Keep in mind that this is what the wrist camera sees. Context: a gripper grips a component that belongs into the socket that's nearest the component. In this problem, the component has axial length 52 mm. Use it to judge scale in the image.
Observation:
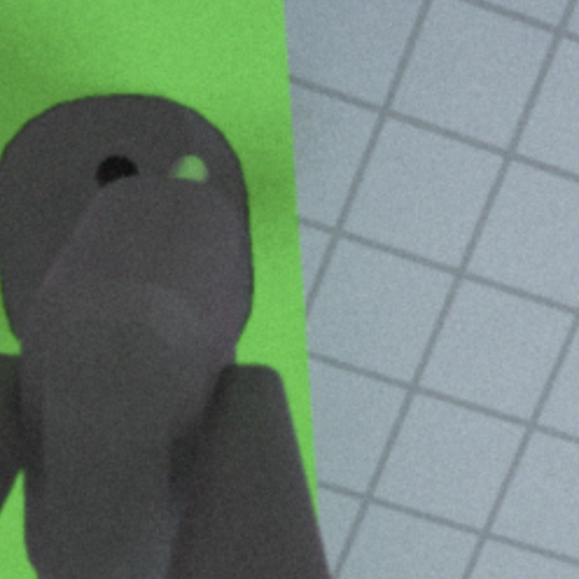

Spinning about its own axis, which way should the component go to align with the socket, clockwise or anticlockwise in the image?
It should go anticlockwise.
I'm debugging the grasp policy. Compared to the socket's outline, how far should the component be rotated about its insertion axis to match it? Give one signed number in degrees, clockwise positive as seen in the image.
-5°
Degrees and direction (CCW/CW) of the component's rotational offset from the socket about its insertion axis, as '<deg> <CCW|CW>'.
5 CW
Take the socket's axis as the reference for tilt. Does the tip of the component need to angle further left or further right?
Further left
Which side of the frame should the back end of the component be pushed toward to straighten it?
Right
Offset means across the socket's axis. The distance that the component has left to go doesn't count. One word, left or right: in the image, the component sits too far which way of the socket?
right
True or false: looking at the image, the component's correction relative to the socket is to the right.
False
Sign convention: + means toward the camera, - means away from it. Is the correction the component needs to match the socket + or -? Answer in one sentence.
The correction is -.
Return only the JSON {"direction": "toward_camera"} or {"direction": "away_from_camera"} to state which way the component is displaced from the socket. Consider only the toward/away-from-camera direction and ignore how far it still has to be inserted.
{"direction": "toward_camera"}
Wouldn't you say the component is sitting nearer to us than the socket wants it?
Yes
